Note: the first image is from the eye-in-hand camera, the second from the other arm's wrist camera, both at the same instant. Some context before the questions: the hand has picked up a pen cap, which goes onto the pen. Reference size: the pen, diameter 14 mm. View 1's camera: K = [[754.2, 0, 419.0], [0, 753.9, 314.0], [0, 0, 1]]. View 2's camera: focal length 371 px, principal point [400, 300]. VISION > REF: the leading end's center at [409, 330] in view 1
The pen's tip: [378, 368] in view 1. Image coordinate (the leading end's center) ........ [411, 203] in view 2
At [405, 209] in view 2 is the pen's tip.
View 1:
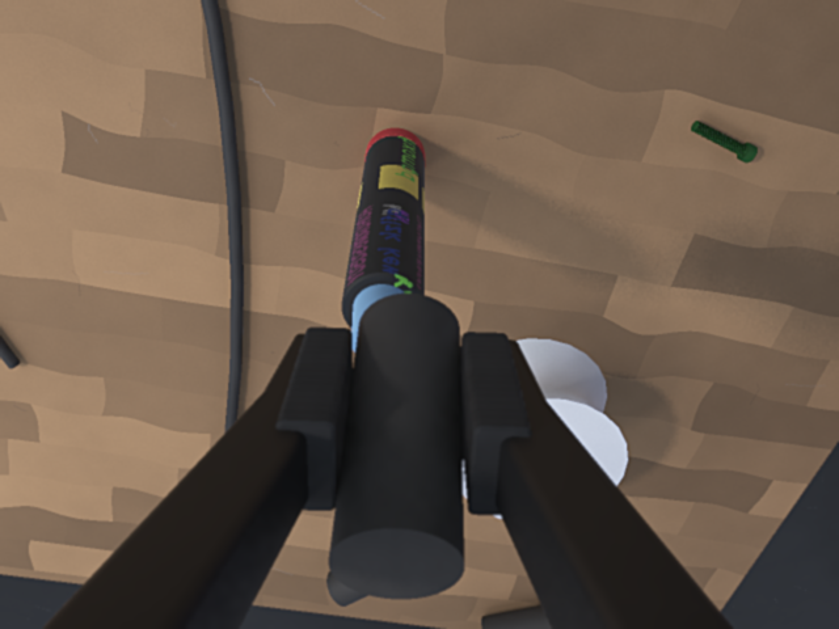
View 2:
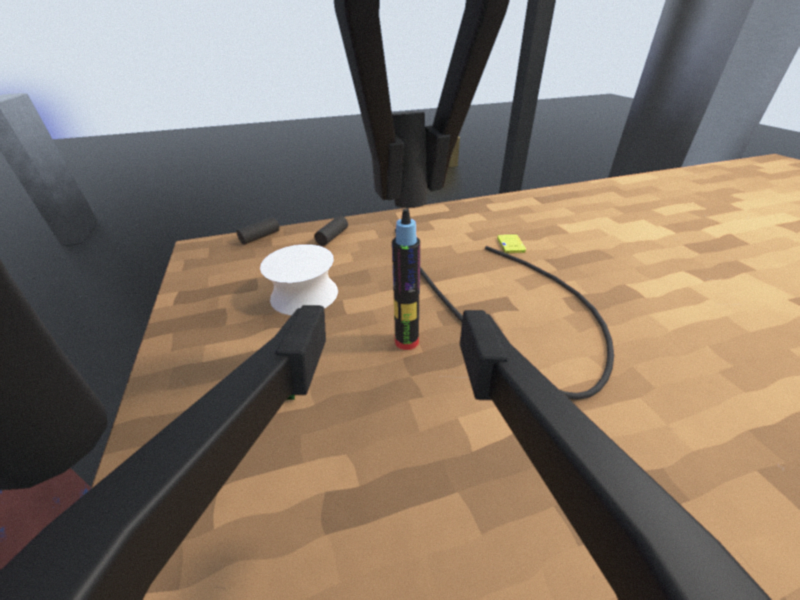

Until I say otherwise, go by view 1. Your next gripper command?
Tilt the pen cap's tail end 8 deg to the near side, pivoting on its leading end. Move the pen cap 6 mm left and 19 mm to the far side. Then push it straight on.
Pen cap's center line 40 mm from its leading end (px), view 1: [398, 521]
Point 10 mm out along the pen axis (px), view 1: [375, 399]
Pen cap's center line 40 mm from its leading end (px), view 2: [407, 127]
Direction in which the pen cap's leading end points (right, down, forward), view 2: [0.07, 0.87, 0.49]
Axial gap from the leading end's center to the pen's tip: 12 mm
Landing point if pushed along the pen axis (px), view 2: [411, 223]
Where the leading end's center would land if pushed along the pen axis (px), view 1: [410, 295]
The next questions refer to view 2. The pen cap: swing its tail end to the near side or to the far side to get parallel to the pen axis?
Near side
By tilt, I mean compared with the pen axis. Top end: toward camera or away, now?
away
